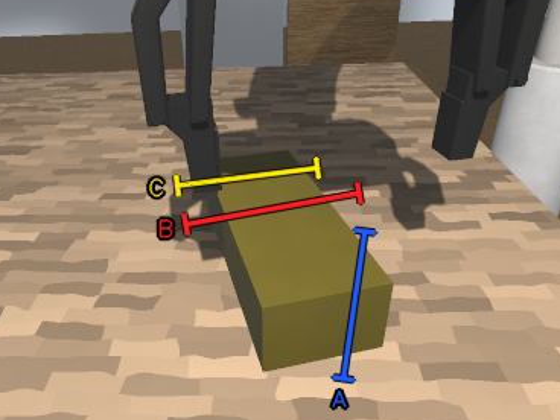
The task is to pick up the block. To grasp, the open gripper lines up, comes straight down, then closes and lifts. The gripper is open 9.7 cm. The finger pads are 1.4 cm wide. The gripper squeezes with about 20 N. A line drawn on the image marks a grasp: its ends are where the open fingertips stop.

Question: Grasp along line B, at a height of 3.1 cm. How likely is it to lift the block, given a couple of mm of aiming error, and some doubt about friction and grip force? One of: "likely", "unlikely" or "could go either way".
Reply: likely
